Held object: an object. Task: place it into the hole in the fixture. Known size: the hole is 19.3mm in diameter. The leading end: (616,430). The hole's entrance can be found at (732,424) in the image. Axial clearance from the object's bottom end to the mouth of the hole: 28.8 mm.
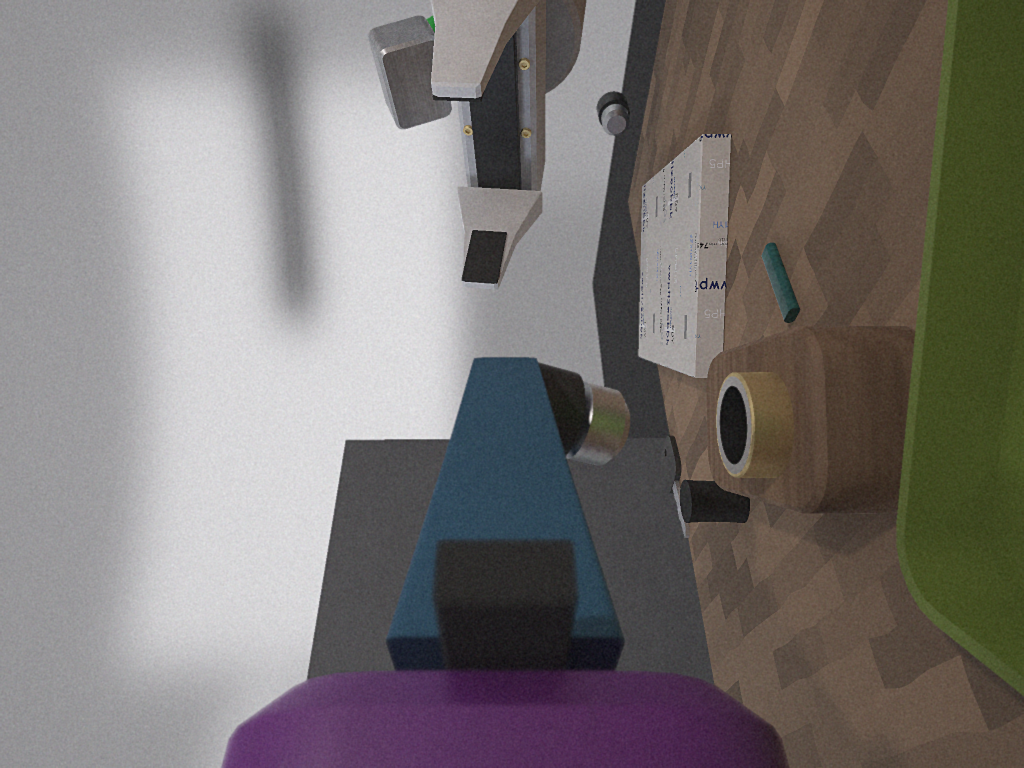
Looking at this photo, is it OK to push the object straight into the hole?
Not yet. Tilt the object's back end 12.9° down in the image and 17.1° away from the camera, pivoting on its leading end. Shift the object 1 mm up in the image and 1 mm away from the camera. Then guide it straight in.
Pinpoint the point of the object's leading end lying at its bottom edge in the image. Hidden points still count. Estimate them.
(611,456)
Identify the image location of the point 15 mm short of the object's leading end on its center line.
(560,416)
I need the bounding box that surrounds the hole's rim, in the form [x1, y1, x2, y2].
[719, 385, 747, 464]
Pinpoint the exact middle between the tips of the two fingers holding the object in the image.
(505,401)
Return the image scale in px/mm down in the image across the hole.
4.1
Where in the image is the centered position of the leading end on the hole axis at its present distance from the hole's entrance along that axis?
(615,425)
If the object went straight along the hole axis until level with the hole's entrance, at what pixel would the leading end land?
(734,429)
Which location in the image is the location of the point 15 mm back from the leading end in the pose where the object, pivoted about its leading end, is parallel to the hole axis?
(554,430)
